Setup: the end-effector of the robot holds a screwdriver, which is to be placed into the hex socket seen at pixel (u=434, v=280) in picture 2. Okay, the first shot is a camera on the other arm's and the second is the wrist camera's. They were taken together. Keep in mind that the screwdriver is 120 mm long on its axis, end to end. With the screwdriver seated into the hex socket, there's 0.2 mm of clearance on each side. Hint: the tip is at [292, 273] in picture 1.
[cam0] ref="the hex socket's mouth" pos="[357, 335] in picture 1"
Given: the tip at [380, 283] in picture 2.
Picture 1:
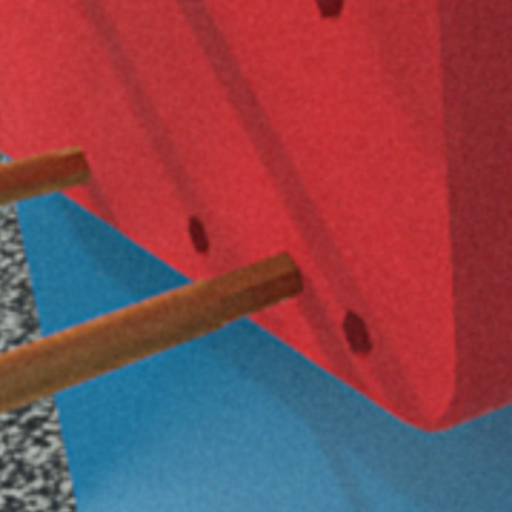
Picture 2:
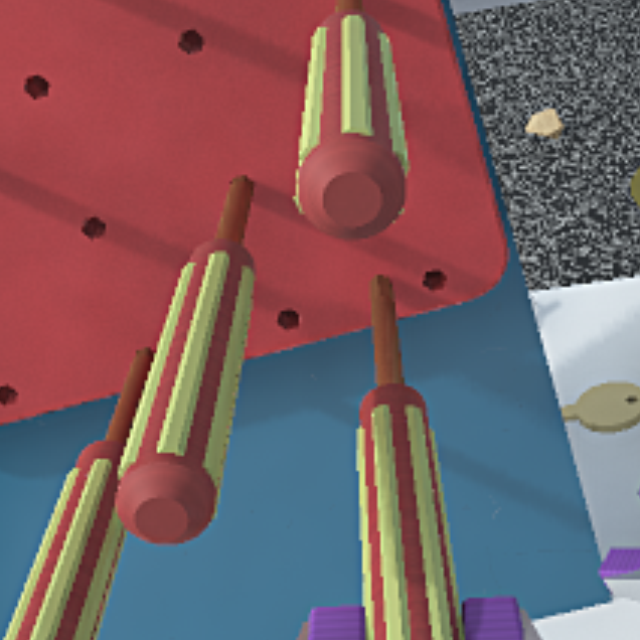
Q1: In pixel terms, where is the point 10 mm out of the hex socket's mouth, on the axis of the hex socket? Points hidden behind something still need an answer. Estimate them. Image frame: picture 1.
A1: [273, 364]

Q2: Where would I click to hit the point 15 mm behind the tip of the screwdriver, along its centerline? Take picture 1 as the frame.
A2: [169, 320]

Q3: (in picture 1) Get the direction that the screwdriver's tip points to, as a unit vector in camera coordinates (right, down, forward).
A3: [0.80, -0.36, 0.48]

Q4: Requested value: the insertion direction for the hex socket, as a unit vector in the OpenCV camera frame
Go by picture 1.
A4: [0.81, -0.31, 0.50]

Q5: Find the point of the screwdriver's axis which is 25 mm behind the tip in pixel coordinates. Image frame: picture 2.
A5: [386, 343]

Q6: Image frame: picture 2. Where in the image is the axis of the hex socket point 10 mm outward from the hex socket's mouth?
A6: [438, 300]

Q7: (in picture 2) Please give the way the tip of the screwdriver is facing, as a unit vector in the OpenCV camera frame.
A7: [-0.03, -0.35, 0.93]

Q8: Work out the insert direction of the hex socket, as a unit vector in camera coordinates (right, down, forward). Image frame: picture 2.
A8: [-0.01, -0.31, 0.95]

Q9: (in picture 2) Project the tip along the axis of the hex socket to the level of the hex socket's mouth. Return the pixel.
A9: [380, 283]

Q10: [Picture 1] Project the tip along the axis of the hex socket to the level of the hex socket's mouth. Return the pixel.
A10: [294, 273]

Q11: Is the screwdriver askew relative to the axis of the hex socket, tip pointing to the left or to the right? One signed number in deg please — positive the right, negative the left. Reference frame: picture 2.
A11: -1

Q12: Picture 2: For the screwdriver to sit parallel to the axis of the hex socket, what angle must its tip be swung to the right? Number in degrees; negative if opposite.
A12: 1

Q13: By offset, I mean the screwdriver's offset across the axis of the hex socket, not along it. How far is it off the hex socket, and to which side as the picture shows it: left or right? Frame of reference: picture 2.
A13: 12.6 mm to the left

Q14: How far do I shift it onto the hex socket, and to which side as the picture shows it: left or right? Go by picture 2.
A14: 12.6 mm to the right
